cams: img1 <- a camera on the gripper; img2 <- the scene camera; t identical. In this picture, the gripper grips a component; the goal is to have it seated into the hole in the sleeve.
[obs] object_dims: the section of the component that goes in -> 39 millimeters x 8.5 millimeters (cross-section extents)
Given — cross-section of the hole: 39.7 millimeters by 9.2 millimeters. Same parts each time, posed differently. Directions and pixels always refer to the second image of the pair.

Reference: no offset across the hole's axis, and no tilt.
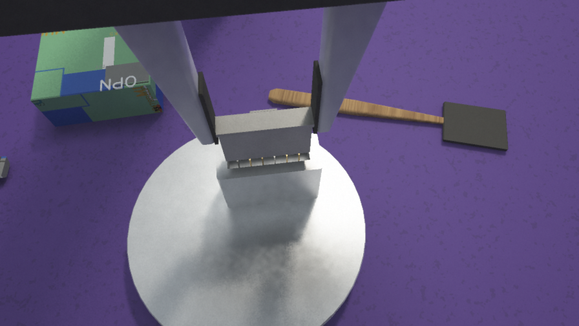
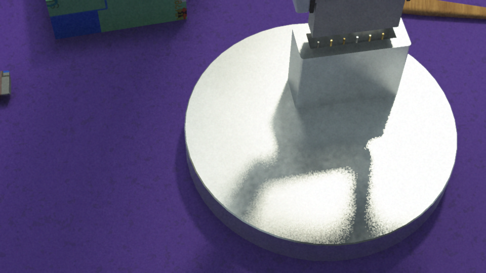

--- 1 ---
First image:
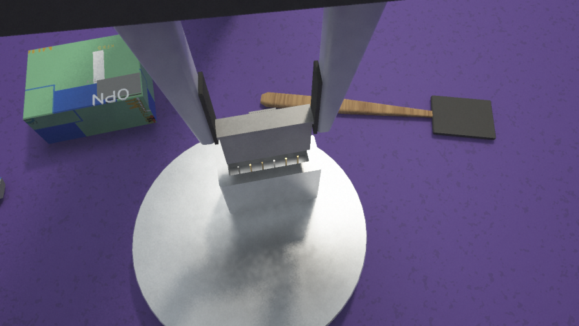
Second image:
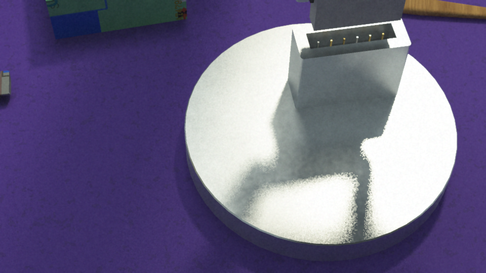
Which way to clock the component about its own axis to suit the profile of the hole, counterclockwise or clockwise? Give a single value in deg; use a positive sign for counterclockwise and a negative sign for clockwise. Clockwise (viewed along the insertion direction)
0
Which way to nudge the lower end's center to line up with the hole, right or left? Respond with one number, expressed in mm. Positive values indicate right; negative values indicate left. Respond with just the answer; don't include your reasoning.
0
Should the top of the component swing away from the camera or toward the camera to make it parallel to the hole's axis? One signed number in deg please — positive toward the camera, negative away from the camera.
1
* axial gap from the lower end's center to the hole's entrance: 11 mm

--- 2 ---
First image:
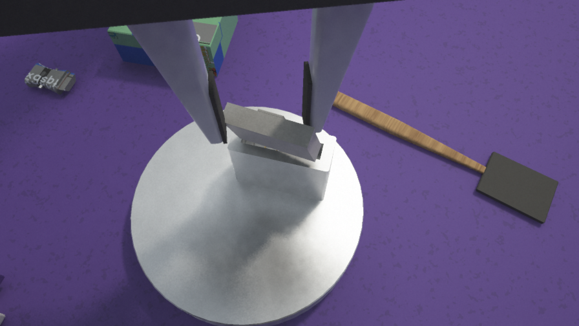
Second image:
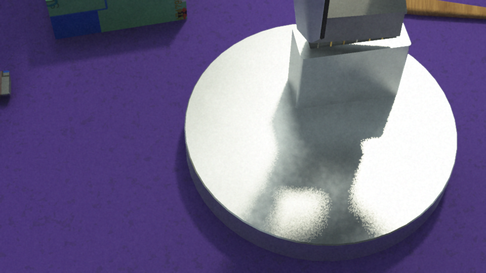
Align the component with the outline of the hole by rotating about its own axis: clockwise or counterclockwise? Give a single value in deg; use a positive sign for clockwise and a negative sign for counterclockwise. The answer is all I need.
-8
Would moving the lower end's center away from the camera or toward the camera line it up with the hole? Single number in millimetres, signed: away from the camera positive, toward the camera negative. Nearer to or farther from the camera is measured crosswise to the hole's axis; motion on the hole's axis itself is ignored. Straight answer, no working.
3
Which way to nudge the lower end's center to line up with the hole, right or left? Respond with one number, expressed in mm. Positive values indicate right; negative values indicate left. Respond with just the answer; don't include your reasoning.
-1
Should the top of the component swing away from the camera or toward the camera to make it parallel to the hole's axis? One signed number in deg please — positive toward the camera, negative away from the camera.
-17
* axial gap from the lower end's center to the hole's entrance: 6 mm

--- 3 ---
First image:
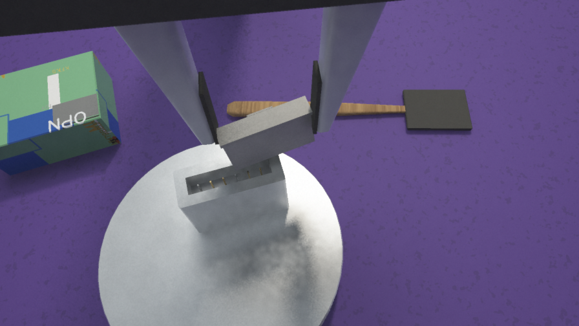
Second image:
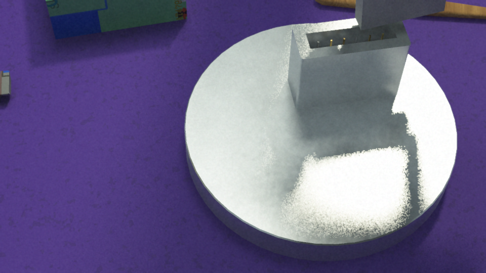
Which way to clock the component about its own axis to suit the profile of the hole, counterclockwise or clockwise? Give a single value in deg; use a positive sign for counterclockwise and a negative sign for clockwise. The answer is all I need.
-4
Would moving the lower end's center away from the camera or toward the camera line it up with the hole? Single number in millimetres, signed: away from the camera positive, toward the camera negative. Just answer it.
-14
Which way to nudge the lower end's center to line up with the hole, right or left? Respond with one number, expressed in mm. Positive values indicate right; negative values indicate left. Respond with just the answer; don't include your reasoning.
-19
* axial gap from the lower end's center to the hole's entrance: 4 mm

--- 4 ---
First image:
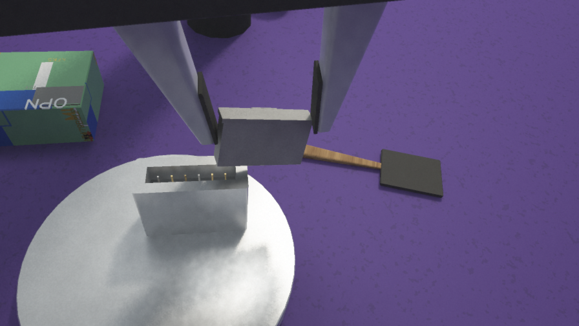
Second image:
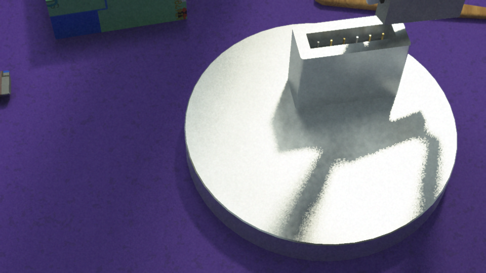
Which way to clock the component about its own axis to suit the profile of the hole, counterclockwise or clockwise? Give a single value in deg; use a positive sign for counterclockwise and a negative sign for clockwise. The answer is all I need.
-9
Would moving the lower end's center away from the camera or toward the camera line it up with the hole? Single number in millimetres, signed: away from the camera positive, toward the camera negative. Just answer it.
-13
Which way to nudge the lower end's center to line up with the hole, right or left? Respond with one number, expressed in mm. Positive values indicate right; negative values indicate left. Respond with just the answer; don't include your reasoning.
-27
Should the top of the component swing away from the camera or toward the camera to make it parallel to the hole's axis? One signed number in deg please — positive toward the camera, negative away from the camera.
16
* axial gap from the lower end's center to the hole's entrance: 6 mm
